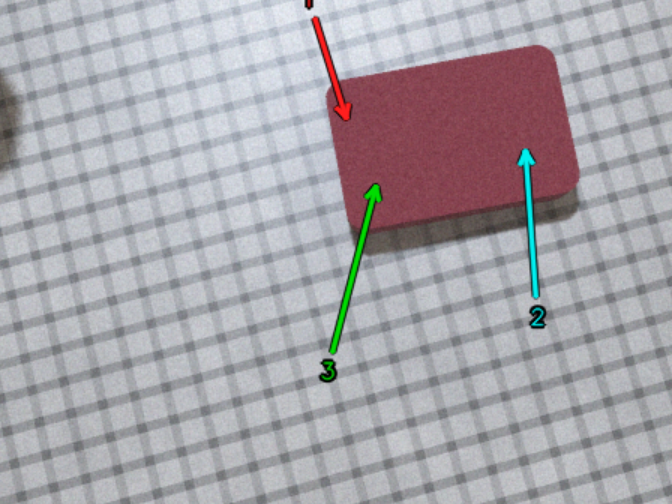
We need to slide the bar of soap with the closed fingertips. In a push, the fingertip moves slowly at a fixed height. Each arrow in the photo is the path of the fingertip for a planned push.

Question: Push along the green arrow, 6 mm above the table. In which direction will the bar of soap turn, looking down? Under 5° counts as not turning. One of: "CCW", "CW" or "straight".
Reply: CW
